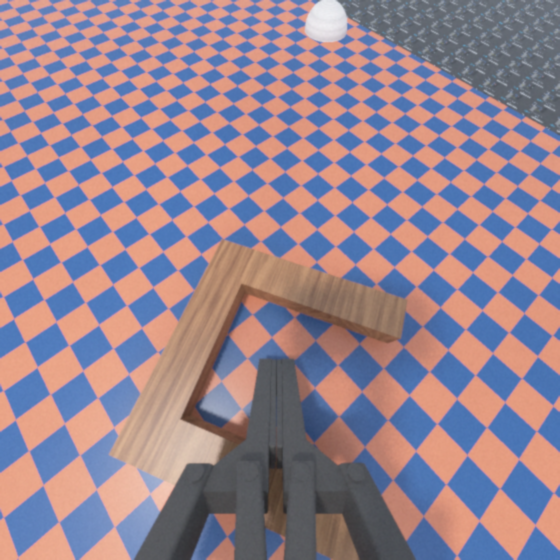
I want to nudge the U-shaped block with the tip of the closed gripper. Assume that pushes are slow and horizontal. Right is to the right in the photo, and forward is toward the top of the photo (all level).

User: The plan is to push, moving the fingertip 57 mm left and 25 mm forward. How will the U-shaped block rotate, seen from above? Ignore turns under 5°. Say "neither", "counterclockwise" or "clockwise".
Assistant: neither
